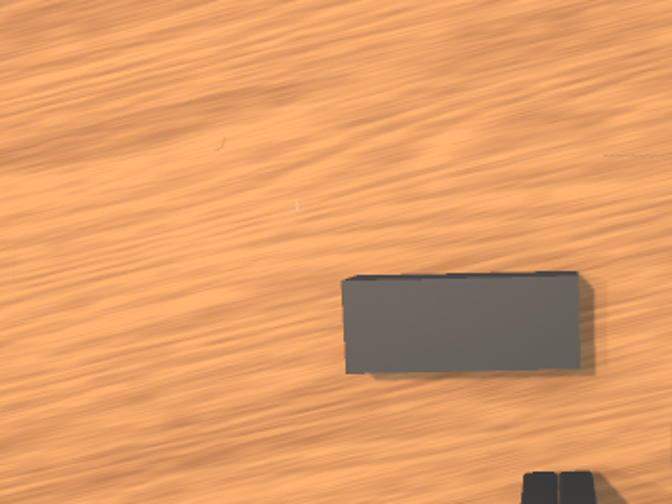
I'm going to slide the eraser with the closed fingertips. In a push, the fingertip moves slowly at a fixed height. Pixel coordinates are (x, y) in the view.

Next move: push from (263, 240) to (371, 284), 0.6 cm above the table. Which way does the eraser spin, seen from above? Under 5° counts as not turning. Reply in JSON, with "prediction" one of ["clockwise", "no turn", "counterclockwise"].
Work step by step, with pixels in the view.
In the view, it goes mostly right.
The center of mass is at (464, 320).
The push's line passes through the center of mass.
Pushing right, through the center of mass, slides it with almost no turn.
Answer: {"prediction": "no turn"}
